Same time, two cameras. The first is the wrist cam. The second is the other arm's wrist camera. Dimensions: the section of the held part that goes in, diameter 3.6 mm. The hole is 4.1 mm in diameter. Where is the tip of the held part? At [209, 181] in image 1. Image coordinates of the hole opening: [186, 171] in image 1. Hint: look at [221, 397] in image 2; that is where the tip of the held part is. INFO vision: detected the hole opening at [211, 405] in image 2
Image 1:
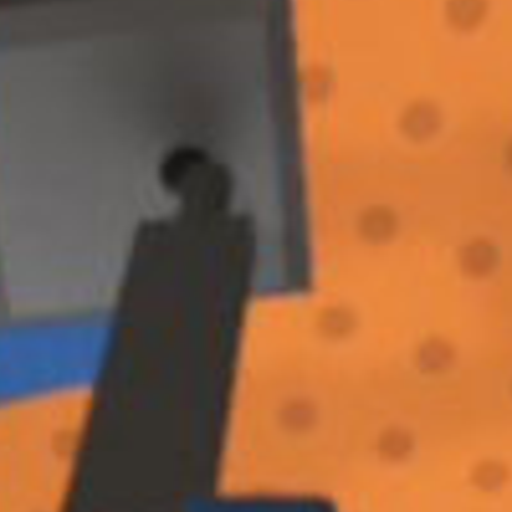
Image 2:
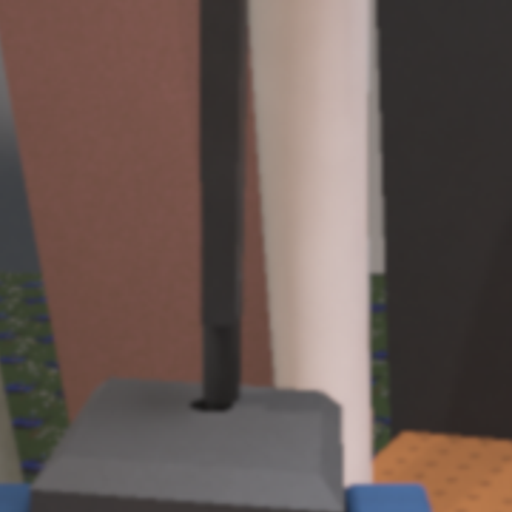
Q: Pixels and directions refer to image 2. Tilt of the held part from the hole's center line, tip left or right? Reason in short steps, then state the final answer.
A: Tip at [221, 397]
30 mm back along its center line: [224, 43]
If it were straight, that would be at [236, 39]
The difference has a component of 11.5 px left
At about 12.61 px/mm, that's 11.5 / 12.61 = 0.9 mm
Its back end leans asin(0.9 / 30) = 2° that way, so its tip points right
Final answer: Right

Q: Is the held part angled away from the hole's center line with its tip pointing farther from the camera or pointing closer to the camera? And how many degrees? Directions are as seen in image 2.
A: Farther, 7°

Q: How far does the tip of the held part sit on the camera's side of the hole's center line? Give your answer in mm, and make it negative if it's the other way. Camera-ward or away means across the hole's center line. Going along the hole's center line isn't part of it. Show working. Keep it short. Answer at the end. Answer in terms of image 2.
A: Image 2: tip at [221, 397], hole at [211, 405]
Image 1: tip at [209, 181], hole at [186, 171]
Let g be the gap along the axis, d the offset away from image 2's camera, and s the offset to the right in image 2
s ≈ 0.9 mm
In image 2 it looks 0.8 mm out along the axis: 0.95 g + 0.33 d = 0.8
In image 1 it looks 1.6 mm across the axis (right is positive): 0.99 d + 0.15 s = 1.6
Solving: g = 0.3 mm, d = 1.5 mm
Final answer: -1.5

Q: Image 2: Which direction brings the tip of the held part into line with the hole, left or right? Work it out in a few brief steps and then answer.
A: Tip at [221, 397], hole at [211, 405]
Gap along the axis ≈ 0.4 mm
Pushed straight in, it lands at [221, 400]
Its miss has a component of 10.0 px right
Scale that way ≈ 10.6 px/mm
Offset = 10.0 / 10.6 = 0.9 mm
Final answer: Left
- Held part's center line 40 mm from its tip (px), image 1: [142, 490]
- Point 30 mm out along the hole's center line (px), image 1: [197, 389]
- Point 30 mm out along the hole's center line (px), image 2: [224, 44]
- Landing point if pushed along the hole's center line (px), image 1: [208, 179]
